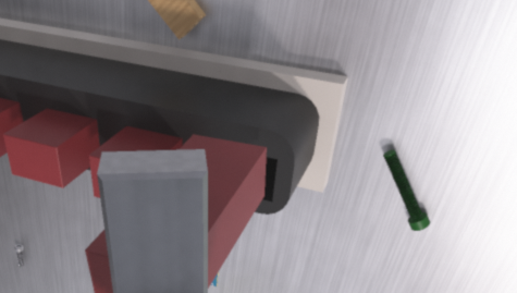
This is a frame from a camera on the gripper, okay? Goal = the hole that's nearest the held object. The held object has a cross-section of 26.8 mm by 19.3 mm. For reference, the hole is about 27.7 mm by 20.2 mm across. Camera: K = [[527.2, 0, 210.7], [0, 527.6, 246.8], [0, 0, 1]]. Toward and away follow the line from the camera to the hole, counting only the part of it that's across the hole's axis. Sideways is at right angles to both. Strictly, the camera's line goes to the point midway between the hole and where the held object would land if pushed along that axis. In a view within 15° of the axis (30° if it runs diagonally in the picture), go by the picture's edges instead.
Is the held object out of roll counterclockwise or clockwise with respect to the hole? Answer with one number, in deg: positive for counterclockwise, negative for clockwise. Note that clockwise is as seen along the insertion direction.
3
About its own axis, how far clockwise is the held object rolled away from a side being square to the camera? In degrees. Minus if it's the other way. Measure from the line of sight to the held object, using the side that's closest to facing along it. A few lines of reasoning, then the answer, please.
Across its tip, its midline runs from [194, 158] to [265, 172]
Square to the camera, that would run from [199, 141] to [259, 188]
So it's rolled about 32° counterclockwise
=> -32
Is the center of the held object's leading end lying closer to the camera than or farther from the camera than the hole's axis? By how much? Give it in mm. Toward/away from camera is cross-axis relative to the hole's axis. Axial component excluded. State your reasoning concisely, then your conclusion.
Tip at [229, 165], hole at [243, 173]
Gap along the axis ≈ 29.3 mm
Pushed straight in, it lands at [256, 132]
Its miss has a component of 40.4 px closer to the camera
Scale that way ≈ 2.13 px/mm
Offset = 40.4 / 2.13 = 19.0 mm
=> Closer, 19.0 mm
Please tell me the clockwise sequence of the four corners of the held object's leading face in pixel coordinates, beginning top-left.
[193, 134], [266, 146], [264, 195], [195, 181]
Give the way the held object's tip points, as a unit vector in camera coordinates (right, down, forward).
[0.39, -0.59, 0.71]
